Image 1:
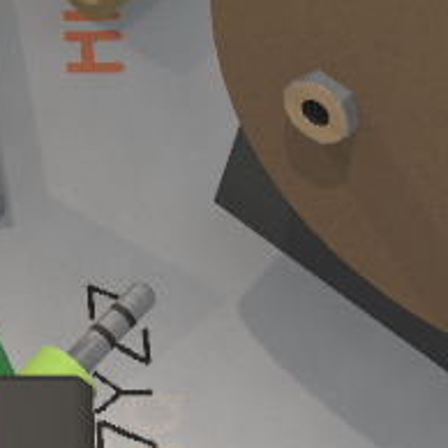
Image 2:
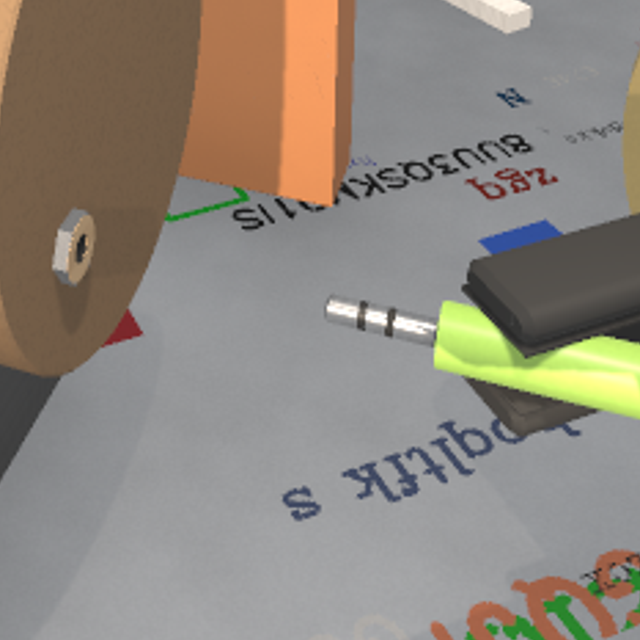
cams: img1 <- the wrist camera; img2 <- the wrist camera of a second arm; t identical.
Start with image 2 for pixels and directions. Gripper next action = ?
It's lined up and straight, so guide it straight in.
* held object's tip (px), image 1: (146, 290)
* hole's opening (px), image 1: (315, 112)
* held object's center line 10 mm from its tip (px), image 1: (91, 348)
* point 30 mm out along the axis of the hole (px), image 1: (167, 268)
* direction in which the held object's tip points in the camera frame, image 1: [0.67, -0.68, 0.31]
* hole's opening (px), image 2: (81, 248)
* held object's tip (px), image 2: (326, 307)
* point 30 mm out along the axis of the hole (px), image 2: (295, 299)
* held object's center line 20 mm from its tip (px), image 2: (491, 346)
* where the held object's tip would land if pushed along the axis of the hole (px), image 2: (81, 248)
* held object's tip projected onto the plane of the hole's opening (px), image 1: (315, 112)
